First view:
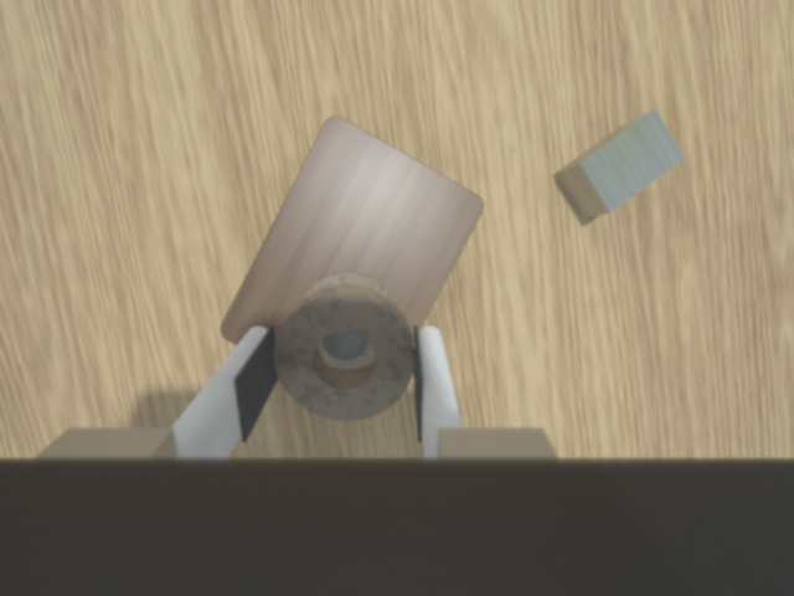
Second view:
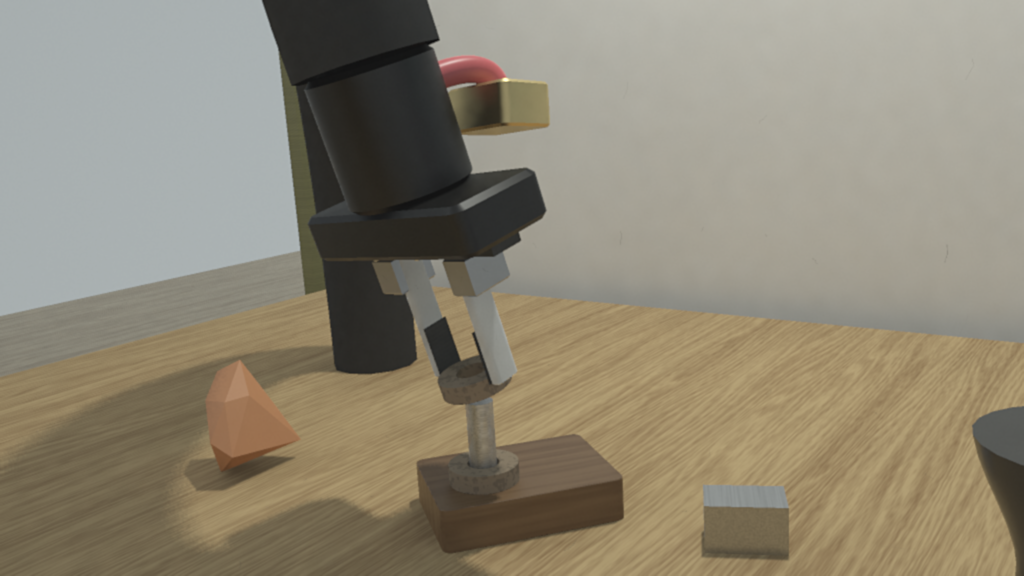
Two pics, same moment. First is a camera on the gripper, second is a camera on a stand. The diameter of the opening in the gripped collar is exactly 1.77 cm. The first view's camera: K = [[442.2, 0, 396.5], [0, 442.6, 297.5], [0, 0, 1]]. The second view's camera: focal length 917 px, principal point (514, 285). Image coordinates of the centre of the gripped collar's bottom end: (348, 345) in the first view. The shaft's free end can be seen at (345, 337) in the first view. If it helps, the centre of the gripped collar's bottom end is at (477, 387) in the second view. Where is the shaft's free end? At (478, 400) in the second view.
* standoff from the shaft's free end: 8.1 mm
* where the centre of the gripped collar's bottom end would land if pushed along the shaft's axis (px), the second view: (478, 401)
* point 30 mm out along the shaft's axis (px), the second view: (475, 346)
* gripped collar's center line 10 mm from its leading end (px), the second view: (471, 370)
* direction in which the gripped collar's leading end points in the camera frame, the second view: [0.29, 0.91, 0.29]
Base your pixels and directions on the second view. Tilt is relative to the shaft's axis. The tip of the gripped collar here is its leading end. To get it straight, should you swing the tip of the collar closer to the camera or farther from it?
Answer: closer
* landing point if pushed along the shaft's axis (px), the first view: (348, 340)
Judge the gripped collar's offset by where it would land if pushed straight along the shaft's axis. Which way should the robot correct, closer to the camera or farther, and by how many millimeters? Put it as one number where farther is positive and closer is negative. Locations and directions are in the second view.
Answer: +1.4 mm
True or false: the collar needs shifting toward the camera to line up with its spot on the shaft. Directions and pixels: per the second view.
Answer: False
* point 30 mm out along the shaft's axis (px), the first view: (342, 358)
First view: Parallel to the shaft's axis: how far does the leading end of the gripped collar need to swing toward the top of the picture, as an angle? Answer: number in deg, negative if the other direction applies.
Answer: -14
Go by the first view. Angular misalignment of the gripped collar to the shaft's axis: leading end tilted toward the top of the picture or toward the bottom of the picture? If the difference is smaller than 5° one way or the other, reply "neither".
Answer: up
